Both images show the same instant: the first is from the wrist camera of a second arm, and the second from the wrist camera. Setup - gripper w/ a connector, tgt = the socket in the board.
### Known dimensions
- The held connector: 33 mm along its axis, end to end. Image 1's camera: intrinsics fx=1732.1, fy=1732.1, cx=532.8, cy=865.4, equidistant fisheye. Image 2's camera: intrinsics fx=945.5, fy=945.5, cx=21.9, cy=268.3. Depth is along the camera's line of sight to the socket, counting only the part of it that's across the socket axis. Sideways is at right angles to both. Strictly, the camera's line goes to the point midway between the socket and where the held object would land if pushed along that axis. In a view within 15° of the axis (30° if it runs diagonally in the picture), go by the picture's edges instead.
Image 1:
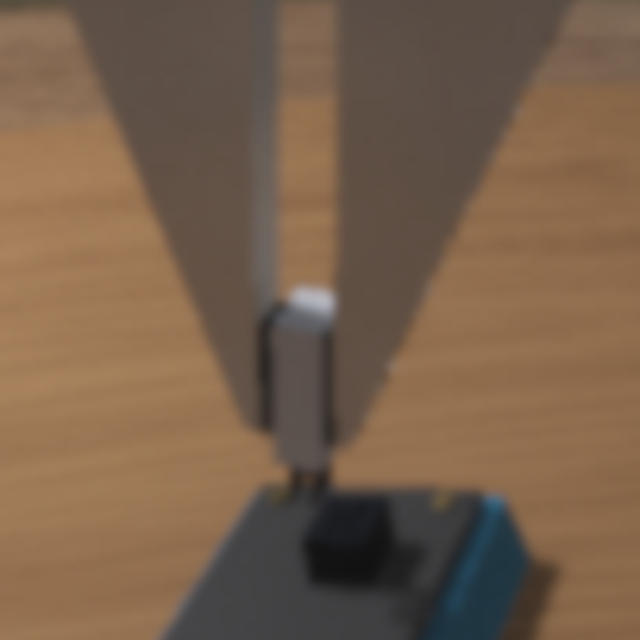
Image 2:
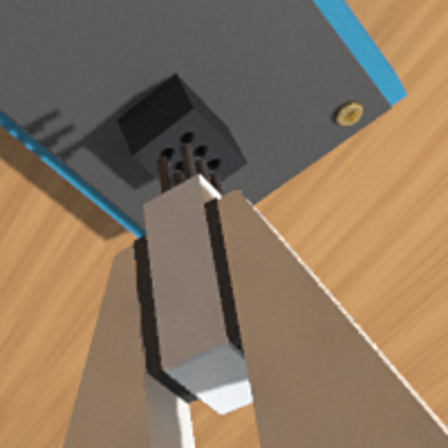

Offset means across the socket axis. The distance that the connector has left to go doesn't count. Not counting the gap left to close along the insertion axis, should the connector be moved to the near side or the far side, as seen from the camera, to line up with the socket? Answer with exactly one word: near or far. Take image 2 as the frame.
far

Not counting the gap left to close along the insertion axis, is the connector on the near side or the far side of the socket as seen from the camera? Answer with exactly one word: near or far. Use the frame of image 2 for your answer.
near

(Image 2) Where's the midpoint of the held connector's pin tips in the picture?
(189, 169)

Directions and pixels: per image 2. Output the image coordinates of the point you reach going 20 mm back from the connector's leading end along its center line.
(208, 289)

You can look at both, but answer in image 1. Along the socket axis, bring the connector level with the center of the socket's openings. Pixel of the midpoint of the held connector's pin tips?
(321, 544)

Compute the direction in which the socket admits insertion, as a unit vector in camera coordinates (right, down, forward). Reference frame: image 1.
[0.09, 0.73, 0.68]

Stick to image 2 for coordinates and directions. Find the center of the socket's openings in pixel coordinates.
(191, 159)

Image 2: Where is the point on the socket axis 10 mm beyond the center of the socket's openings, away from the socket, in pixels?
(212, 205)

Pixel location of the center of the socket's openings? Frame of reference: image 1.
(345, 517)

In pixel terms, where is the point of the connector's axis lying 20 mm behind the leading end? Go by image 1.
(310, 383)

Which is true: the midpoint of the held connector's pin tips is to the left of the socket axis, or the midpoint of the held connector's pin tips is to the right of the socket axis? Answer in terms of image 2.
Left

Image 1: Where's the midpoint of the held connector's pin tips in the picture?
(311, 489)

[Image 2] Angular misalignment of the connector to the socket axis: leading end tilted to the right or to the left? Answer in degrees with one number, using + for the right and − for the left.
11

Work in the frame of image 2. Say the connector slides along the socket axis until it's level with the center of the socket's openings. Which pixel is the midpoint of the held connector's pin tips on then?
(166, 123)

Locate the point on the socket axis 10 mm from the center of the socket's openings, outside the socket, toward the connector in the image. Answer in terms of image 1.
(335, 465)

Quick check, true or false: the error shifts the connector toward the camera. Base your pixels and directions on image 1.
True
